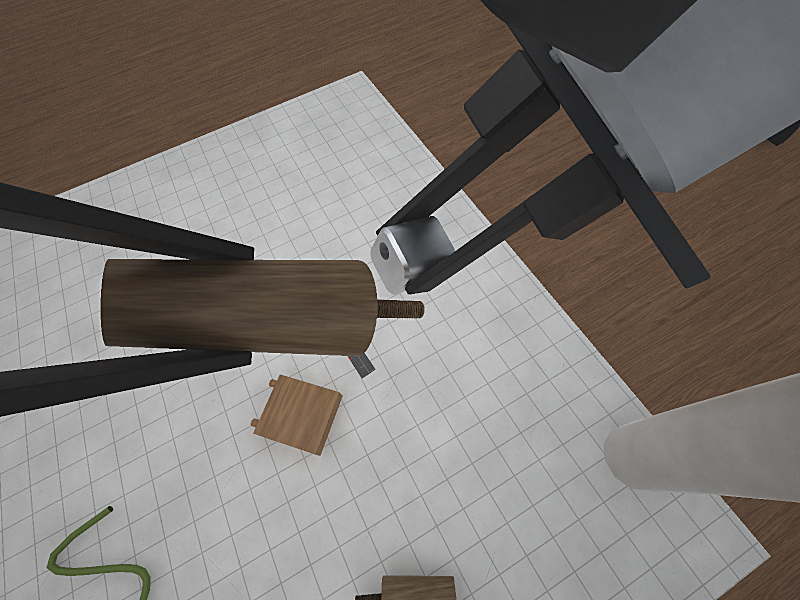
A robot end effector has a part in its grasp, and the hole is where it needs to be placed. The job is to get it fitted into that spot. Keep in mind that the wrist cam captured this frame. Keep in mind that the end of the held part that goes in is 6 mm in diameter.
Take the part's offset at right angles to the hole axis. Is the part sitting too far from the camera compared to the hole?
No
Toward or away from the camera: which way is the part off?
Toward the camera
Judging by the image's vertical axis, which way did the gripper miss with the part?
Down
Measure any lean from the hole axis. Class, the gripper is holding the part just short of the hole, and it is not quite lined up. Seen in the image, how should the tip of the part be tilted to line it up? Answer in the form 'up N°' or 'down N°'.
up 19.4°
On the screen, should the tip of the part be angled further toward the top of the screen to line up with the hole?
Yes
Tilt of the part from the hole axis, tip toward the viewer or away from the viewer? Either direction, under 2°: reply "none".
away
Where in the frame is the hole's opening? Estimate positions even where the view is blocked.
(384, 251)
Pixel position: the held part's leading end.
(420, 309)
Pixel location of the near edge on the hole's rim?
(388, 249)
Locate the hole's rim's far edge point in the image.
(380, 253)
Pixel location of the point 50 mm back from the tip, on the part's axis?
(261, 306)
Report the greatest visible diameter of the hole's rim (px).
18 px
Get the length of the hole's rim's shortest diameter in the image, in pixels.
9 px
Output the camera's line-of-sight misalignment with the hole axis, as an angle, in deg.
61.4°
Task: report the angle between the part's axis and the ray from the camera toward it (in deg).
56.4°
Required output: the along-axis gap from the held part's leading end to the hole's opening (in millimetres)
7.3 mm
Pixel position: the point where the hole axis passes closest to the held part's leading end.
(368, 255)
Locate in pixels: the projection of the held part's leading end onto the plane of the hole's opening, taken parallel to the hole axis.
(437, 302)
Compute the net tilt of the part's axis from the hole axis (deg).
19.6°
